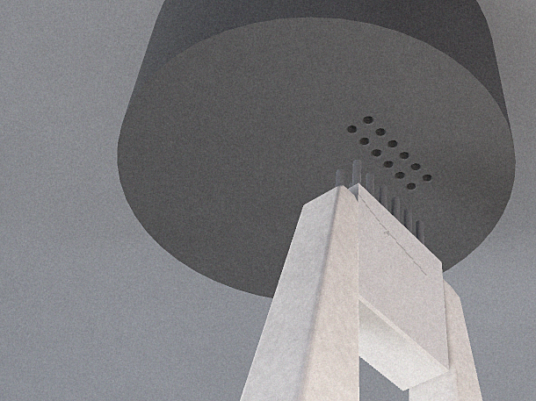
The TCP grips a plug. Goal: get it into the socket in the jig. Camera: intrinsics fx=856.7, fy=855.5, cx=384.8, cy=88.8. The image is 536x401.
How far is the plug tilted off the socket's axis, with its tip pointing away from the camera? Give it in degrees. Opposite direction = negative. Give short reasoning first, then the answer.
If it were straight, the plug would be seen about 46° from end-on
It's seen about 44° from end-on
Its tail end leans 46 - 44 = 2° nearer to the camera, so its tip points further from the camera
=> 2

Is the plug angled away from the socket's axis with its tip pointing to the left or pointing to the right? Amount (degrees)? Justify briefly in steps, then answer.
Tip at [380, 198]
20 mm back along its center line: [380, 334]
If it were straight, that would be at [384, 337]
The difference has a component of 4.3 px to the left
At about 9.63 px/mm, that's 4.3 / 9.63 = 0.4 mm
Its tail end leans asin(0.4 / 20) = 1° that way, so its tip points to the right
=> 1 degree right

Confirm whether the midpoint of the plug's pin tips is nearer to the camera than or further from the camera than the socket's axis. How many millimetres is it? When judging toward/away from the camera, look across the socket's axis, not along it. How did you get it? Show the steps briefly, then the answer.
Tip at [380, 198], socket at [390, 155]
Gap along the axis ≈ 6.6 mm
Pushed straight in, it lands at [379, 160]
Its miss has a component of 5.3 px further from the camera
Scale that way ≈ 5.68 px/mm
Offset = 5.3 / 5.68 = 0.9 mm
=> 0.9 mm further

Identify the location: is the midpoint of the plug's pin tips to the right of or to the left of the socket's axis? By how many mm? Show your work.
Tip at [380, 198], socket at [390, 155]
Gap along the axis ≈ 6.6 mm
Pushed straight in, it lands at [379, 160]
Its miss has a component of 10.8 px to the left
Scale that way ≈ 7.82 px/mm
Offset = 10.8 / 7.82 = 1.4 mm
=> 1.4 mm left
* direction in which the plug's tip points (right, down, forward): [0.00, -0.60, 0.80]
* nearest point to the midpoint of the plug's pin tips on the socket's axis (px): [392, 192]
